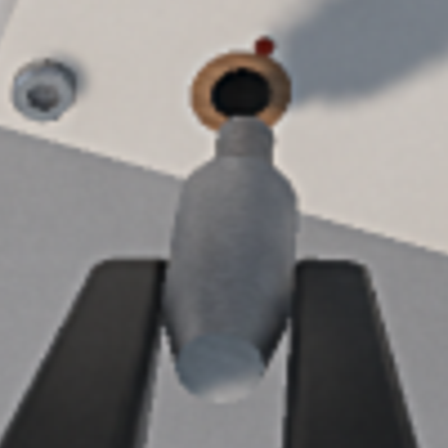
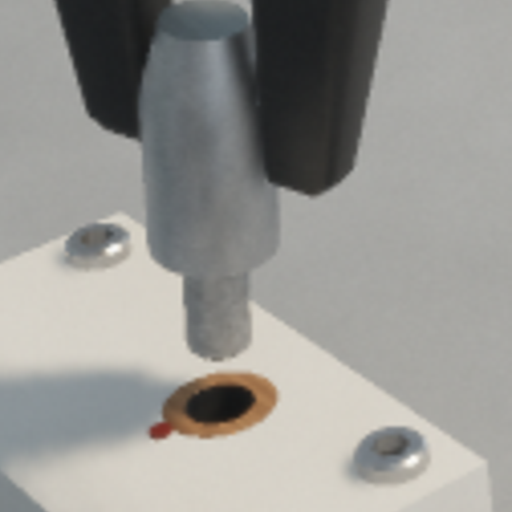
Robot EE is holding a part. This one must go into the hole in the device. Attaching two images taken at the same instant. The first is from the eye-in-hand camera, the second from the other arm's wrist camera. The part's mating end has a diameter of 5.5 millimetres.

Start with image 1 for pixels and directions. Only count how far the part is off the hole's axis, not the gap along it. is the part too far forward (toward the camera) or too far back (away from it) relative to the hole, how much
too far back, 1.4 mm
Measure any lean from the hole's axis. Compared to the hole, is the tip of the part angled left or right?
Right.
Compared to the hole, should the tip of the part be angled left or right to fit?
Left.
